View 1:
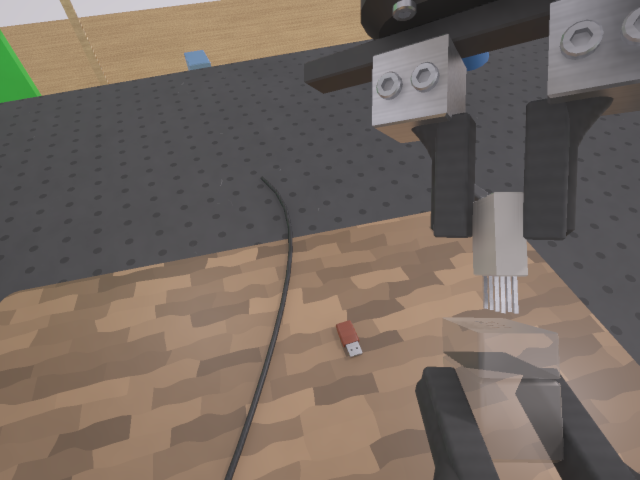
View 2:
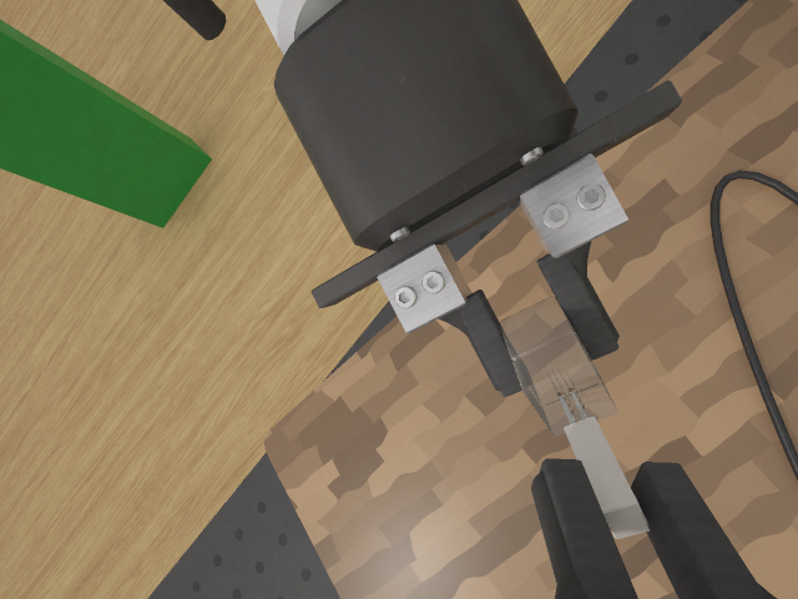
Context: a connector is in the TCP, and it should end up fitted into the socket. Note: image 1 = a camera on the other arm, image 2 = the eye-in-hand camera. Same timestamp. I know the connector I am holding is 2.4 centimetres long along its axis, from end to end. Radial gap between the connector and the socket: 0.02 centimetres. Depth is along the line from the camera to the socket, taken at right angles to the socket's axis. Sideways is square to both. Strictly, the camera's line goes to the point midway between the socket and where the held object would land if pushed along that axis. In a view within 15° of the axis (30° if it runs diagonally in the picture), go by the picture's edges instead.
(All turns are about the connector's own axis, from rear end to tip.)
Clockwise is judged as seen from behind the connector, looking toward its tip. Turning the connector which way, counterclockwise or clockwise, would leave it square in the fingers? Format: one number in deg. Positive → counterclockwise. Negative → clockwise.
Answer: -31.5

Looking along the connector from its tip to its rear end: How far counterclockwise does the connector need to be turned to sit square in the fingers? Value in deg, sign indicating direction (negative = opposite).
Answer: 31.5

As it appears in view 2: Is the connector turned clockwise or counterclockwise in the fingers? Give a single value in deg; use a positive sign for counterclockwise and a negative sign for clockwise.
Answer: 31.5

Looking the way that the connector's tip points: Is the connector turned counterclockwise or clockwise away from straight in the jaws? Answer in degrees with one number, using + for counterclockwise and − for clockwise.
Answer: 31.5
